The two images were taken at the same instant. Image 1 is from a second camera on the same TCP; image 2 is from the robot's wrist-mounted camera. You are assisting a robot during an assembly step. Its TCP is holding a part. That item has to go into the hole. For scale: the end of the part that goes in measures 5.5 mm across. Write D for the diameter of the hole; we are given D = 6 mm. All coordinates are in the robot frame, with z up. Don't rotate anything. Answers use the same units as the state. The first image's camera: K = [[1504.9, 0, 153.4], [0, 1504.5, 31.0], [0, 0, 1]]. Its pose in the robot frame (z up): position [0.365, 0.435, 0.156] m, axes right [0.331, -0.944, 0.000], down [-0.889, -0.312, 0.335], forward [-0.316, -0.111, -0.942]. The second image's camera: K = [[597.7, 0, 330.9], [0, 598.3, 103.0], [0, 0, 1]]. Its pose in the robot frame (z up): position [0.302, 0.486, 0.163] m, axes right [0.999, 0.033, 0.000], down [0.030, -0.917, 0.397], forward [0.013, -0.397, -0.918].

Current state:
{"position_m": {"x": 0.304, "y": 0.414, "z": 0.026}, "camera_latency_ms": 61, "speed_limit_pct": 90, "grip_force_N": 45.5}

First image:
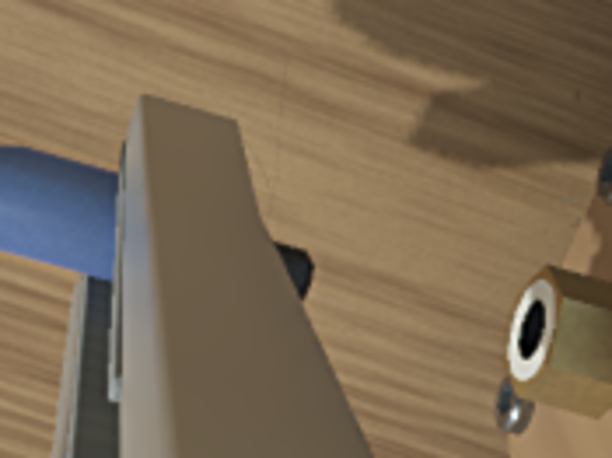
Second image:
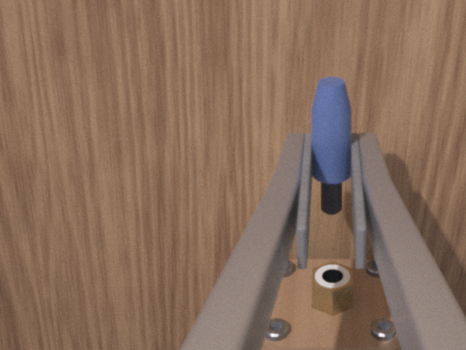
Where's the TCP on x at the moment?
0.304 m

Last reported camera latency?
61 ms

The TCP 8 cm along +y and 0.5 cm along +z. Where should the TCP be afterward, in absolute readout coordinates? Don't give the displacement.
{"x": 0.304, "y": 0.494, "z": 0.031}
